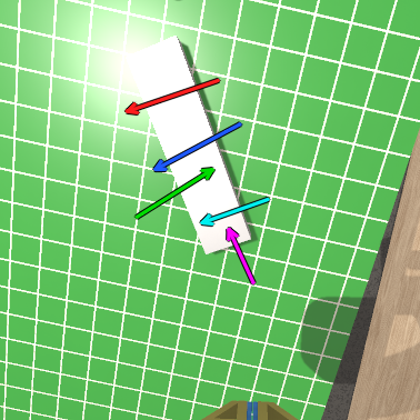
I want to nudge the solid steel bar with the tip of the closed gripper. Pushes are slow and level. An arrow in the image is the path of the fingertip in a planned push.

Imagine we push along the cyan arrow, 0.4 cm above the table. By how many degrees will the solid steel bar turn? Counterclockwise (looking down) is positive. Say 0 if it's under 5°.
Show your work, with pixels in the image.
The push goes from (267, 199) to (202, 222).
In the image, it goes mostly left.
The center of mass is at (193, 153).
The push's line passes below the center of mass.
Pushing left, below the center of mass, turns it clockwise.
Answer: -29
